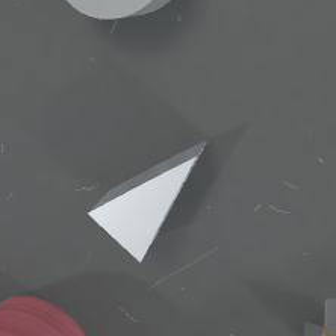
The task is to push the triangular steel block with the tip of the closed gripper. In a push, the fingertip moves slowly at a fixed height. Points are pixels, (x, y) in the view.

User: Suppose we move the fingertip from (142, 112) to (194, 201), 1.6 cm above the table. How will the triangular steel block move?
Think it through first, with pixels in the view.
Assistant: In the view, it goes mostly down.
The center of mass is at (148, 200).
The push's line passes right of the center of mass.
Pushing down, right of the center of mass, turns it clockwise.
Answer: It slides, and turns clockwise by about 50° (seen from above).
